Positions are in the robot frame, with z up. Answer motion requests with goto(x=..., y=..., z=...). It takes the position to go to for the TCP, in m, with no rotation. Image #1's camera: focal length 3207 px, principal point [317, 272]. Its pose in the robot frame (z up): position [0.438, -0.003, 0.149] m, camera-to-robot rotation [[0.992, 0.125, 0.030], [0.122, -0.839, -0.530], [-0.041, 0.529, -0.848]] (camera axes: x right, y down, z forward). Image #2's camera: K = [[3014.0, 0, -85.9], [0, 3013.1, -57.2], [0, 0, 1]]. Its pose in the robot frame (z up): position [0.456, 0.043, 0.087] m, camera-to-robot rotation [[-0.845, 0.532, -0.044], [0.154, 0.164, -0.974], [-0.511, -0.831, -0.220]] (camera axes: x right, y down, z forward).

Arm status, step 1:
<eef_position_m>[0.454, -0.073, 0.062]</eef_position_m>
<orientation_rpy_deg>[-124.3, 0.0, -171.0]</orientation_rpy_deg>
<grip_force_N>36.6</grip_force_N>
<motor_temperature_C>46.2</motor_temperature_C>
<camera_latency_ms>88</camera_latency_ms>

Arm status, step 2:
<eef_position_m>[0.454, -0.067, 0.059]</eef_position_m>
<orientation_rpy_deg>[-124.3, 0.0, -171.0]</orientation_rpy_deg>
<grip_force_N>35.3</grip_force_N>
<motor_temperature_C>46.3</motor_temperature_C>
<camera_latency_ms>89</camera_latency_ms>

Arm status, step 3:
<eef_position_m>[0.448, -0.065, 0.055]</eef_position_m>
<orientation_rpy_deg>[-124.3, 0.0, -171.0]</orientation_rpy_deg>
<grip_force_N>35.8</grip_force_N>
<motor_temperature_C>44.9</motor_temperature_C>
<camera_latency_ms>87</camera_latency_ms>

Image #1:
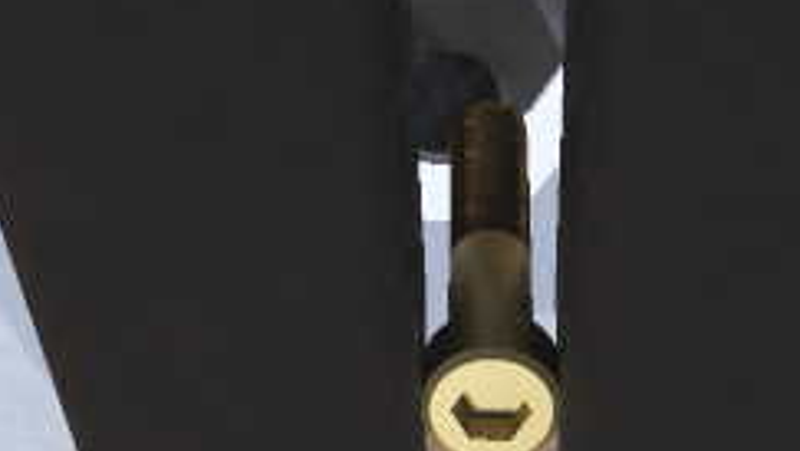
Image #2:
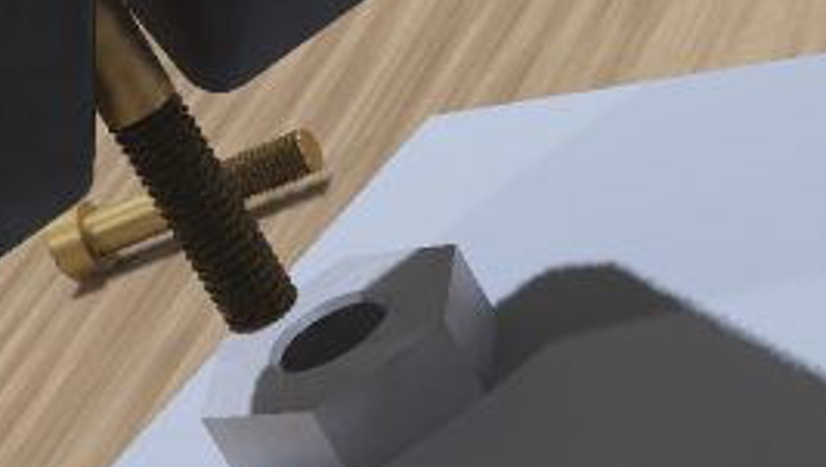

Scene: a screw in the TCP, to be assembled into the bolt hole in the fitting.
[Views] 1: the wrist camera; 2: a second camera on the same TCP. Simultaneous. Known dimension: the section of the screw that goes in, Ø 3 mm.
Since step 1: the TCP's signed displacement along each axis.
[-0.006, 0.008, -0.007]
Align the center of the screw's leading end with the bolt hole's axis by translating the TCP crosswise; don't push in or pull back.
goto(x=0.446, y=-0.065, z=0.055)
